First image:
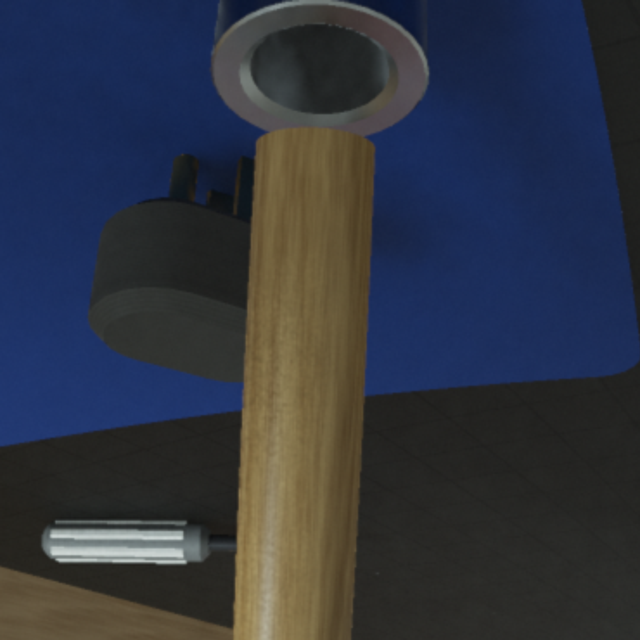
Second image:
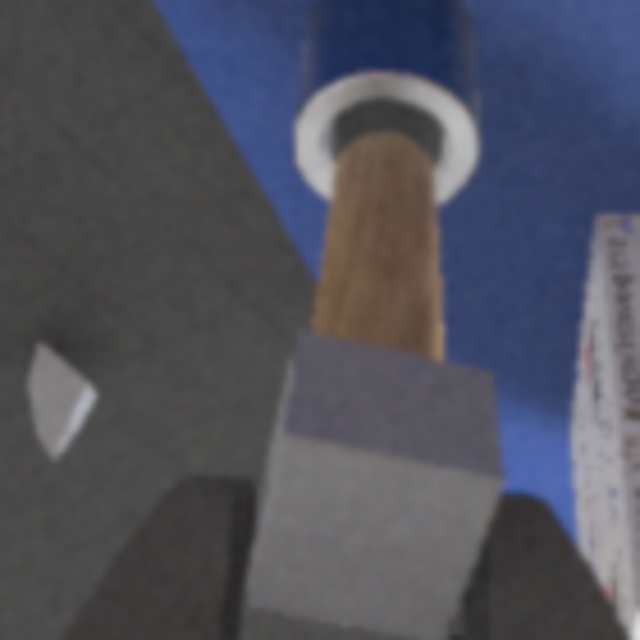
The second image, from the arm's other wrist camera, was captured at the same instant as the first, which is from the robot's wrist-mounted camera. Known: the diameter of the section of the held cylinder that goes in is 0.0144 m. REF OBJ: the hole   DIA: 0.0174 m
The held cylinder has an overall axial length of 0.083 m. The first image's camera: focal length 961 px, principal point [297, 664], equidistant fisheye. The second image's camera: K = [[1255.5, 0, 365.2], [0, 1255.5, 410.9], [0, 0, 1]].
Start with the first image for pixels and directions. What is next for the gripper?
Swing the held cylinder's rear end 21° to the near side, pivoting on its leading end. Shift the held cylinder 2.6 mm to the near side. Then push it straight in.
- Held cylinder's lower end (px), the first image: [315, 146]
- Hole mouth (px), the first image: [319, 77]
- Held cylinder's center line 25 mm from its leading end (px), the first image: [306, 342]
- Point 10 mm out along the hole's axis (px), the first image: [316, 136]
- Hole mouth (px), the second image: [385, 150]
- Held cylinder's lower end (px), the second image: [384, 181]
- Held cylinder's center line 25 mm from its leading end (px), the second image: [380, 257]
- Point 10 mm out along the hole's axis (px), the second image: [383, 197]
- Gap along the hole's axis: 9.5 mm
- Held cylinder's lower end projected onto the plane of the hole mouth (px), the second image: [386, 136]
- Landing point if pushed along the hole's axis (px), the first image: [318, 91]
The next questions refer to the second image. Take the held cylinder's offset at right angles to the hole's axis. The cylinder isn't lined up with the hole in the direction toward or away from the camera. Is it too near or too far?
Too near
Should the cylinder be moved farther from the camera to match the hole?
Yes
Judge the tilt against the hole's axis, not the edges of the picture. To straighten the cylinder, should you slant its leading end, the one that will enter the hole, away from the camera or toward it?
toward
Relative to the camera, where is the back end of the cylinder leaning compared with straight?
Toward the camera
